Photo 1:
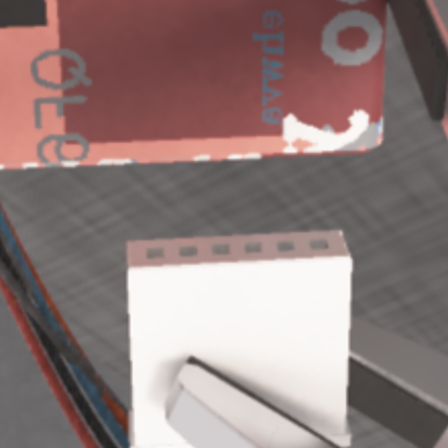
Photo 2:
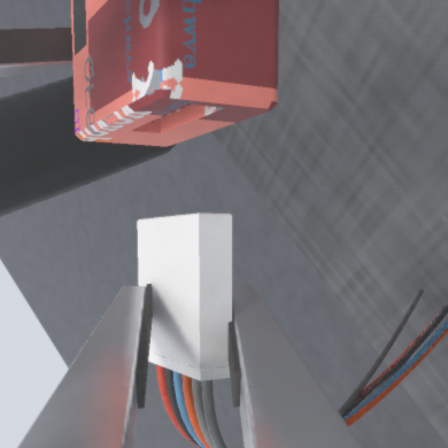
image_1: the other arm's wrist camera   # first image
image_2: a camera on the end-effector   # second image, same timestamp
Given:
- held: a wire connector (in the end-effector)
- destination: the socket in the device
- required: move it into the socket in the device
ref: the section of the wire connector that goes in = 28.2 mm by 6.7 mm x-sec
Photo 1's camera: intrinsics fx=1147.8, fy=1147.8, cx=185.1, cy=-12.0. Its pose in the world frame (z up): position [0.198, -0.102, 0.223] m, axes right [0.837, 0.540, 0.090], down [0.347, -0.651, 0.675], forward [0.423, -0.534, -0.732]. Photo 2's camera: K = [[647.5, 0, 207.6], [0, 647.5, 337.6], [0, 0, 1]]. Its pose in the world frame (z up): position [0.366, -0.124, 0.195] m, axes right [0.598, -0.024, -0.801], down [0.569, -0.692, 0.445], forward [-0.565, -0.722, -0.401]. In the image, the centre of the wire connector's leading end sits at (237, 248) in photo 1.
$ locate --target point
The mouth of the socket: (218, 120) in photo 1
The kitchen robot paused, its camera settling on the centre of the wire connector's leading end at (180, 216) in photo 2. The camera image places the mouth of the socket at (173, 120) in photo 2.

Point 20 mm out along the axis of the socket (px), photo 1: (220, 260)
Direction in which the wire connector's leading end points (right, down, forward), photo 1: [-0.02, -0.94, -0.35]
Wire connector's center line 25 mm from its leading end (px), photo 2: (182, 343)
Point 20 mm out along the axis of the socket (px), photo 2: (174, 224)
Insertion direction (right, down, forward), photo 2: [-0.01, -0.99, -0.14]
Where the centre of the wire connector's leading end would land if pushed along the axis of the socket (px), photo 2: (179, 118)
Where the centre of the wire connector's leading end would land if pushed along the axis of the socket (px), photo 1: (236, 118)

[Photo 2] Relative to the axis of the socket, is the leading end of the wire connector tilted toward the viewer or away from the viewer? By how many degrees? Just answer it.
0.0°

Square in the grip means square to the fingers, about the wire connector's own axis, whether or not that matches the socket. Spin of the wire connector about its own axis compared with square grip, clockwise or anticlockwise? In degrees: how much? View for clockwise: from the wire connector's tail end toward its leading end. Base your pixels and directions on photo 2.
Clockwise, 26.5°

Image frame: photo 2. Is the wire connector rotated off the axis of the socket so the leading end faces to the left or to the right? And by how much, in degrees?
0.0°

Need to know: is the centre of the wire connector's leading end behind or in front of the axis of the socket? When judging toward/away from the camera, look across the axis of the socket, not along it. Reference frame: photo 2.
In front

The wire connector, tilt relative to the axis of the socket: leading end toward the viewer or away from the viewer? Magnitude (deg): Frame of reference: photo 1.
0.0°
